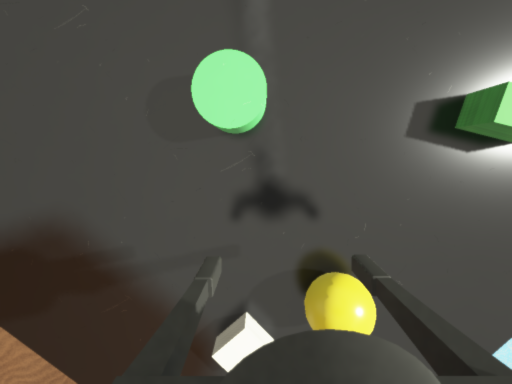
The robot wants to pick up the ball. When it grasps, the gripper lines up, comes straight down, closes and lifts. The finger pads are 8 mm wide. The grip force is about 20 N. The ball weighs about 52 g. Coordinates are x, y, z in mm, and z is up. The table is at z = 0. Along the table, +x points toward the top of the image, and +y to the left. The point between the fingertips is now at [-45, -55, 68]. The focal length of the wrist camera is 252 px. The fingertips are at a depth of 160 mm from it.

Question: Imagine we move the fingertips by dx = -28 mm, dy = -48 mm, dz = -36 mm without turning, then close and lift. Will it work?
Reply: No

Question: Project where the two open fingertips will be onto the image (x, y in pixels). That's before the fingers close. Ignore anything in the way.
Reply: [289, 278] and [394, 277]

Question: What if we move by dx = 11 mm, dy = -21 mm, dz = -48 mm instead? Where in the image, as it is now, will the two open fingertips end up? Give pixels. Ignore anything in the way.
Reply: [256, 226] and [357, 225]

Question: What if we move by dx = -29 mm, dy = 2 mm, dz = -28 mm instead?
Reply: [225, 284] and [333, 283]

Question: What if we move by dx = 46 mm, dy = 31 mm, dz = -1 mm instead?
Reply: [169, 191] and [302, 189]

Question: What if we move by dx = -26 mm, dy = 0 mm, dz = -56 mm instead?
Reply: [232, 265] and [326, 264]
